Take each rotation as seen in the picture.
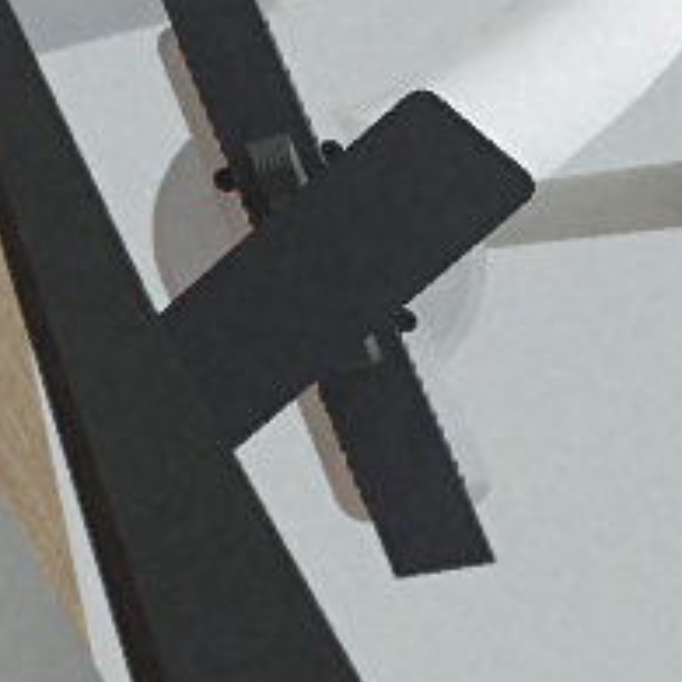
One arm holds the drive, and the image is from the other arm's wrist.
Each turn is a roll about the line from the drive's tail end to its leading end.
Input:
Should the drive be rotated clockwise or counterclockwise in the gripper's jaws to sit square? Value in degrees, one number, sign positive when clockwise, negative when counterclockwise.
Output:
26
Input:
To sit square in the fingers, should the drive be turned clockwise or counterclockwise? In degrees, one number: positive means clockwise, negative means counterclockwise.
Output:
26
